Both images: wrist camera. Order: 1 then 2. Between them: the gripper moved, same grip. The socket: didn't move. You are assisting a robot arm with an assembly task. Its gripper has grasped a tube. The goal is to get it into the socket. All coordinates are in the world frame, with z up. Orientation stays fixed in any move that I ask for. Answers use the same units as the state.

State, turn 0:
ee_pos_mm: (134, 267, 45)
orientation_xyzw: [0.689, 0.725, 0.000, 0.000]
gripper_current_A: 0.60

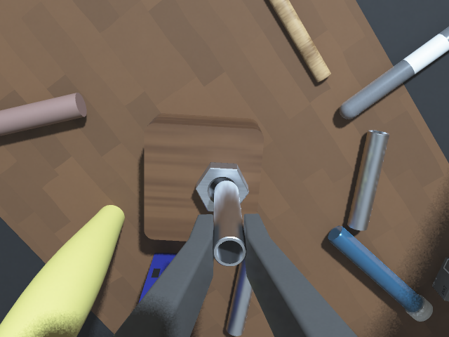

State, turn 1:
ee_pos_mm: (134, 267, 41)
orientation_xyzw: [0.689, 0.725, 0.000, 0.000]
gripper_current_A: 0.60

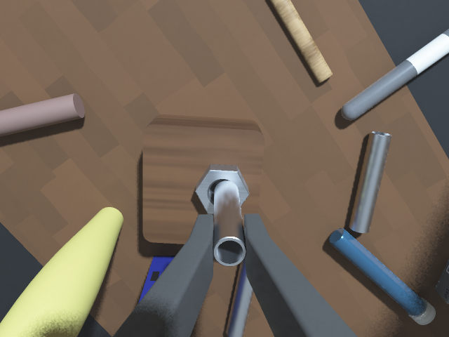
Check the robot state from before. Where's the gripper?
(134, 267, 41)

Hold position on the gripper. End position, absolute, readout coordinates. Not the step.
(134, 267, 41)

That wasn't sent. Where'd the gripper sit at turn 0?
(134, 267, 45)
